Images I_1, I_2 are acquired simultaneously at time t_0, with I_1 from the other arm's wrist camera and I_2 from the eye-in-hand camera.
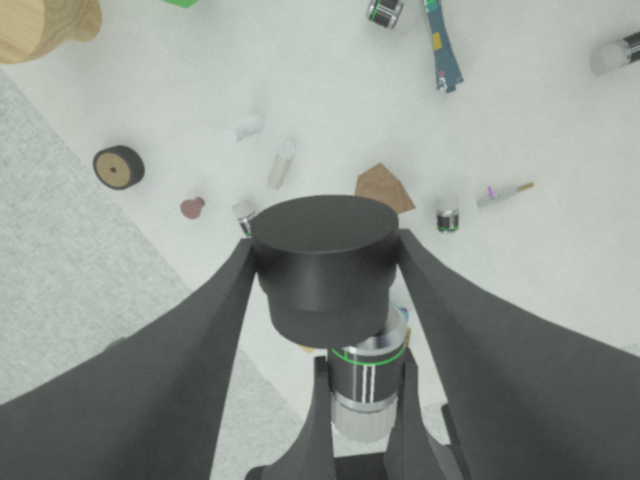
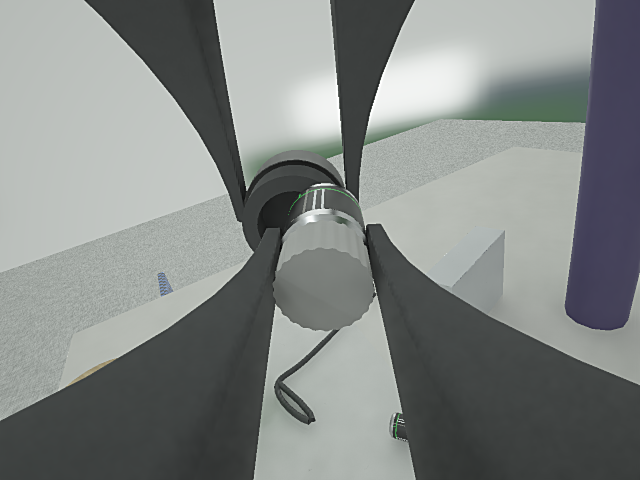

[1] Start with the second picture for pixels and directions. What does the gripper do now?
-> Shift the gripped part 8.8 mm to the left and 4.4 mm further from the camera. Then slide it straight in.
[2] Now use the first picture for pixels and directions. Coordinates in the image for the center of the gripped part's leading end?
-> (366, 314)
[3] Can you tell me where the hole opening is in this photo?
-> (328, 306)
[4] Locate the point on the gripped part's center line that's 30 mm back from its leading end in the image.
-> (363, 396)
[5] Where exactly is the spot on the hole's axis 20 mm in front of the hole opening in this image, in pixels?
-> (332, 363)
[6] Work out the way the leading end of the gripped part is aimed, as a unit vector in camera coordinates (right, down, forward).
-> [-0.03, -0.90, -0.44]
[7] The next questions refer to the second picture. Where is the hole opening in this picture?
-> (294, 226)
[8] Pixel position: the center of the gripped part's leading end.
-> (325, 215)
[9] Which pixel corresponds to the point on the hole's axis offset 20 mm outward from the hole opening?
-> (289, 261)
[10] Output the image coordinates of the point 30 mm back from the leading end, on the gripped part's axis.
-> (323, 273)
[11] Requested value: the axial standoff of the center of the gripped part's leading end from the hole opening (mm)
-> 1.0 mm
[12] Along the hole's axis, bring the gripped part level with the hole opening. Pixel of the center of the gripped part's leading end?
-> (325, 214)
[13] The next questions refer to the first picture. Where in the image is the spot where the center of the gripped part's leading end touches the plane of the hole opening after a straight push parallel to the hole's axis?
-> (366, 311)
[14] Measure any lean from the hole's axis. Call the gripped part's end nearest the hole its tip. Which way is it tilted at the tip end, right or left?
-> right
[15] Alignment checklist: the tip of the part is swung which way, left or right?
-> right
